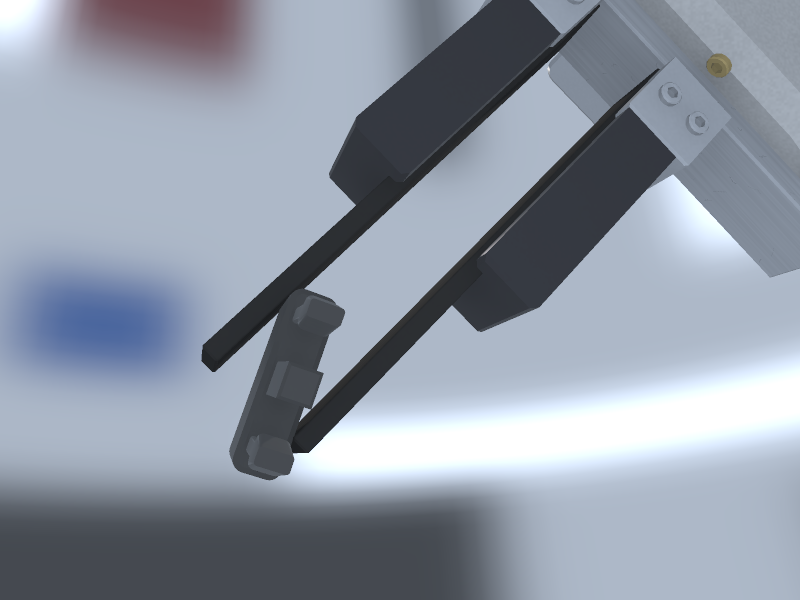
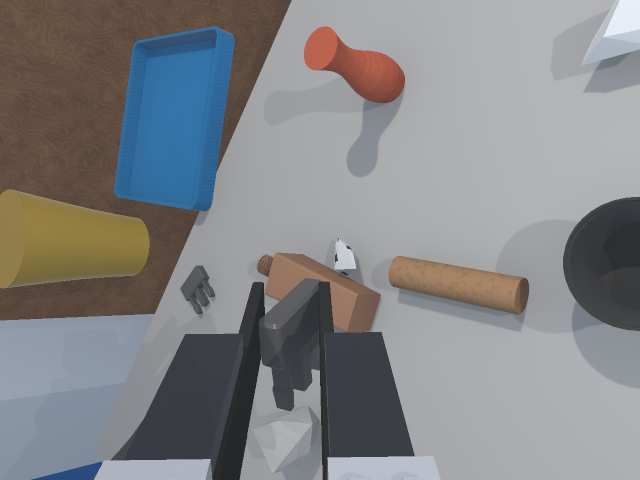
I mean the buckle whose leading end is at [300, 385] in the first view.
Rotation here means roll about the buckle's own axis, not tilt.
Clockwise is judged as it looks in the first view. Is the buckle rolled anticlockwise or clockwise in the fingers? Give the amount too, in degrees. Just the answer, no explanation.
27° anticlockwise
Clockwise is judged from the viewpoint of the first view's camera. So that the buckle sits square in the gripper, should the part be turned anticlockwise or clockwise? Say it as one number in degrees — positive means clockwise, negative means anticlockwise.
27
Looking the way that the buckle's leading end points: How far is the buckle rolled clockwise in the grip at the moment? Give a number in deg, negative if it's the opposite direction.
27
